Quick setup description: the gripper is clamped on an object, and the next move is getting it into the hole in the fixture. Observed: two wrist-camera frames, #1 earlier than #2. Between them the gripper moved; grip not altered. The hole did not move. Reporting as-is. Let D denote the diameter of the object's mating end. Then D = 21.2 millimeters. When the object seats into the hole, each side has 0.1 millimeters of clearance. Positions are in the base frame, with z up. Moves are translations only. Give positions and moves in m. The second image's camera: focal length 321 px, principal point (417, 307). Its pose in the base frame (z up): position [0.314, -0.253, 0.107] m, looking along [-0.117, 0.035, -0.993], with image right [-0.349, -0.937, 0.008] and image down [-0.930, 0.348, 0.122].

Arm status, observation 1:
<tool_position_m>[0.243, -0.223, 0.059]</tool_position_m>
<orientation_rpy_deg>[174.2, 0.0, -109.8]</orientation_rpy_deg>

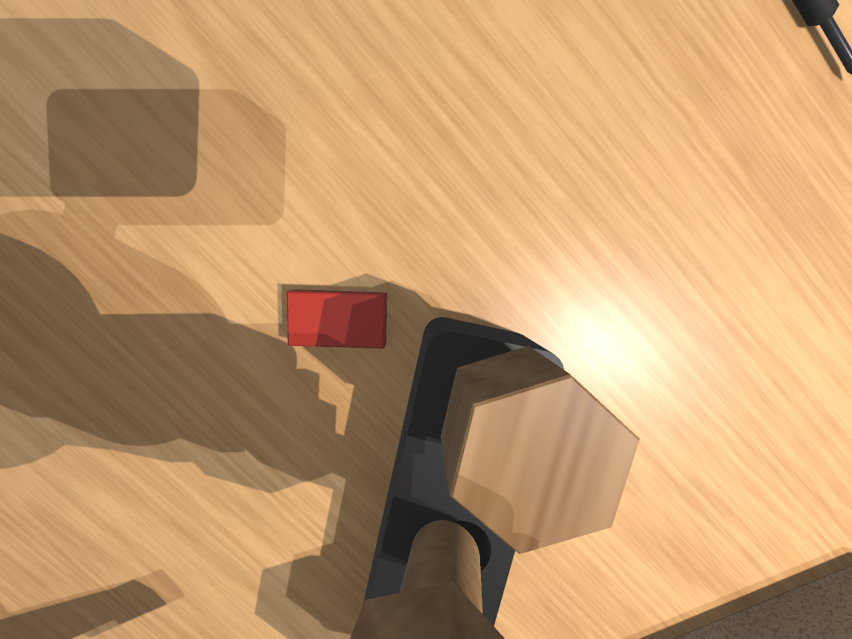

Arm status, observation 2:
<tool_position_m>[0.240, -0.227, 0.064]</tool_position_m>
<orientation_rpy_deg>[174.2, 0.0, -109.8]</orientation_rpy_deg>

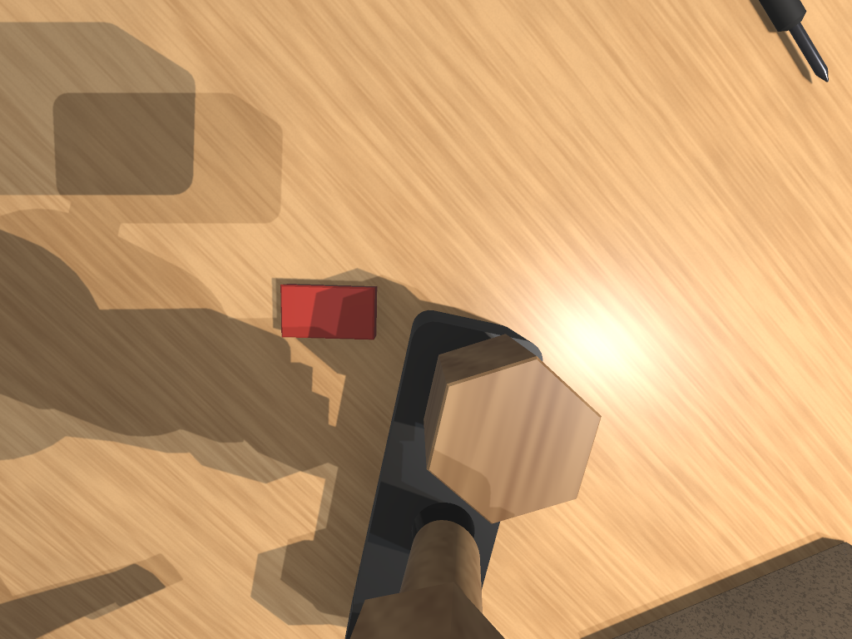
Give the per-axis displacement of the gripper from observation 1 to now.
[-0.003, -0.004, 0.005]

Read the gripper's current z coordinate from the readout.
0.064

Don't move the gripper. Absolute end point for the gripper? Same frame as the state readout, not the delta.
[0.240, -0.227, 0.064]

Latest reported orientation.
[174.2, 0.0, -109.8]
